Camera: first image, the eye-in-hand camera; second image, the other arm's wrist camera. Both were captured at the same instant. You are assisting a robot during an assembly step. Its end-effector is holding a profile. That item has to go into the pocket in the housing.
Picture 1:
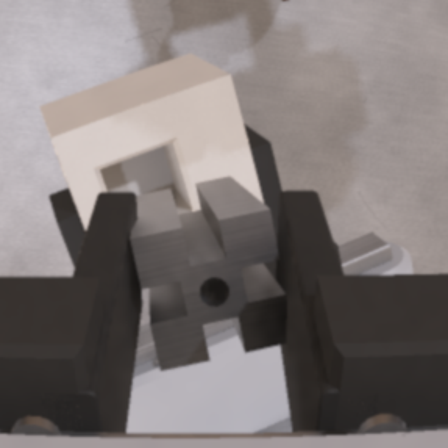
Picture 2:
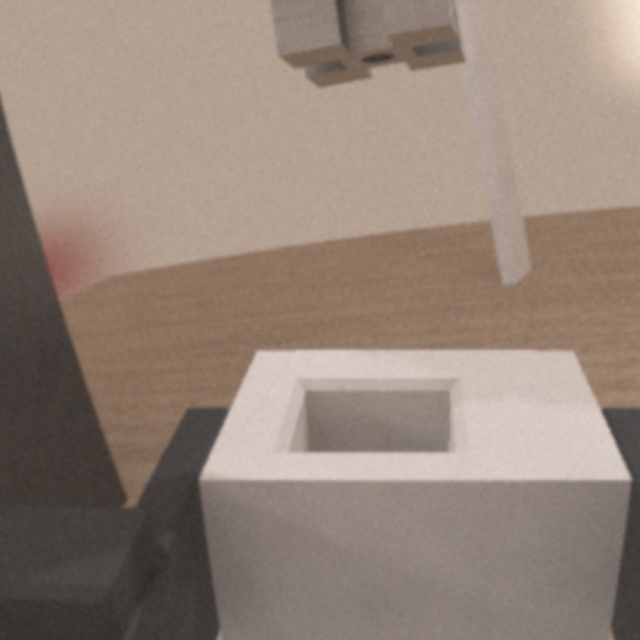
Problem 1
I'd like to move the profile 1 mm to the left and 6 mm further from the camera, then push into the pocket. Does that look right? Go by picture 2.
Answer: Not yet. That move goes the wrong way. Swing the profile's tail end 8° to the right and 16° nearer to the camera, pivoting on its tip. Roll it 7° anticlockwise, as seen from its tail end. Shift the profile 1 mm to the left and 6 mm nearer to the camera. Then push it straight in.

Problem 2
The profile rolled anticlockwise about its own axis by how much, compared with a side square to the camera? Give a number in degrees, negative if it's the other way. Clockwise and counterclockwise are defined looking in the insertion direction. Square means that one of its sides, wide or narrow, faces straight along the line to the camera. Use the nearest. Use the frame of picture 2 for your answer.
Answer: -8

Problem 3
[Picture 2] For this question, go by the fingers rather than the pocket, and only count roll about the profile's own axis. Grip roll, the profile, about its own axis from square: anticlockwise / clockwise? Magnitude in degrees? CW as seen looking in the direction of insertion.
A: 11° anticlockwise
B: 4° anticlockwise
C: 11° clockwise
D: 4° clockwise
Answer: A
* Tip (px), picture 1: (192, 232)
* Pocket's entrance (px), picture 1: (148, 192)
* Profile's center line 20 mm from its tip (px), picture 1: (199, 251)
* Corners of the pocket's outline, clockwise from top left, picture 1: (100, 170), (174, 143), (194, 212), (124, 239)
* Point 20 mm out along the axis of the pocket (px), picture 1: (167, 218)
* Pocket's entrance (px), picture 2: (374, 411)
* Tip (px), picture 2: (378, 58)
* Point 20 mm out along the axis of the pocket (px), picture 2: (371, 263)
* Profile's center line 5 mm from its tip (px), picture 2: (373, 20)
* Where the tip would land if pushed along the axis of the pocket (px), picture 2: (382, 393)
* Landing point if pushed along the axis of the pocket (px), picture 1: (145, 170)

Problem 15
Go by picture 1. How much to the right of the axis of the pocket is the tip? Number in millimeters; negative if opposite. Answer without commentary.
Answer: -1
